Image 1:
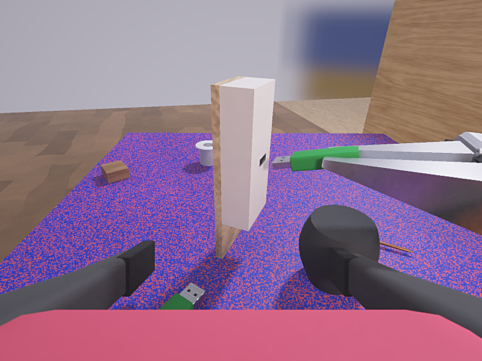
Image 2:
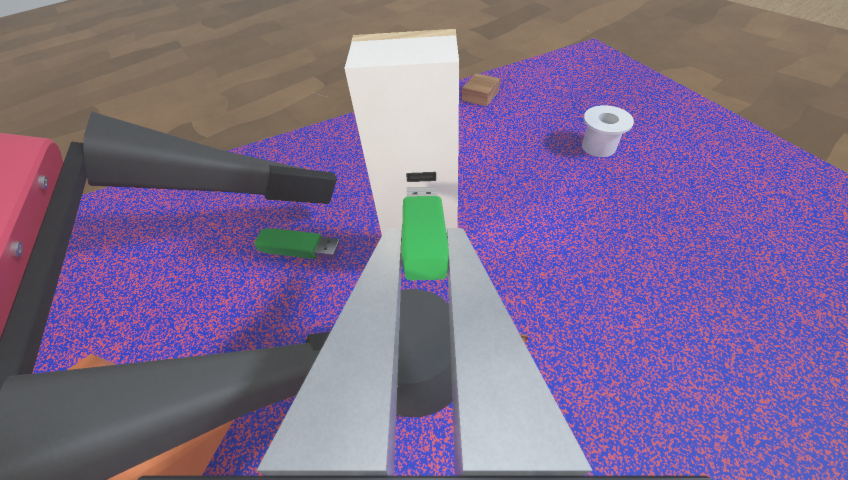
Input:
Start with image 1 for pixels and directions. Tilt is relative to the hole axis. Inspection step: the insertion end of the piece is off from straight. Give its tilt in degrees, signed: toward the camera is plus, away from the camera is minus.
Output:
-4°

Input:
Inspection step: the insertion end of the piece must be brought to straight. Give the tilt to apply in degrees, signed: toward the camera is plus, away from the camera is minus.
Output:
4°

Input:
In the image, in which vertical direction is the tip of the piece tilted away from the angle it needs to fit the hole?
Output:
Down

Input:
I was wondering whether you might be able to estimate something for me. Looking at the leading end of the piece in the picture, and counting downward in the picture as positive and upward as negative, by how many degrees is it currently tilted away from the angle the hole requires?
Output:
+15°
